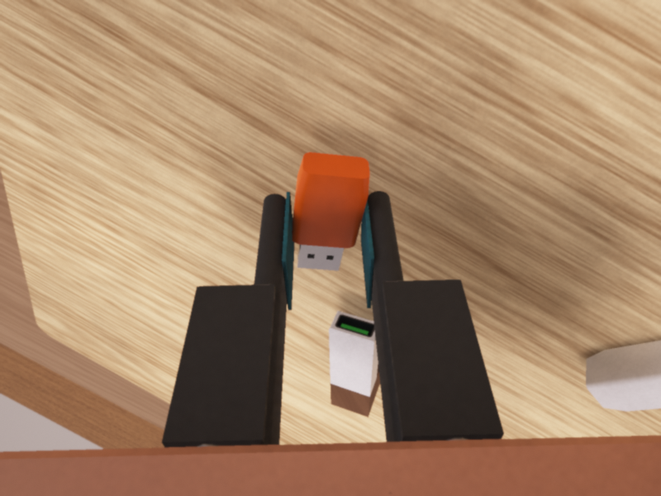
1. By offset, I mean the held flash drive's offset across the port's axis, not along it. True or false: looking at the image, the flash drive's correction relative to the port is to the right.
True
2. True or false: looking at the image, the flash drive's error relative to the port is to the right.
False
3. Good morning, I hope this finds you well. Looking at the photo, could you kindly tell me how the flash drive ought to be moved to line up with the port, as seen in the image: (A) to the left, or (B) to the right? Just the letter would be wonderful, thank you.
B
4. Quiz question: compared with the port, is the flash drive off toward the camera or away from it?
Toward it
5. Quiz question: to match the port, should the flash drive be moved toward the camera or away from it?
Away from it
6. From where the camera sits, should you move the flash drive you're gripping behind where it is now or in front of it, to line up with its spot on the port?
Behind
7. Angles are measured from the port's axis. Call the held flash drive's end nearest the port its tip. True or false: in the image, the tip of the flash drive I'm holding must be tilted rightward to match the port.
True
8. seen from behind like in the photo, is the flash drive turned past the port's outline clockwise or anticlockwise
anticlockwise
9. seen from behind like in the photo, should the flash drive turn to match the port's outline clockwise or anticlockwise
clockwise
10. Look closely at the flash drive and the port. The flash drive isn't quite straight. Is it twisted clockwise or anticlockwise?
anticlockwise
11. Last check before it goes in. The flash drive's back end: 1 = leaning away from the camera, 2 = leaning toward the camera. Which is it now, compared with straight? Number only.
2
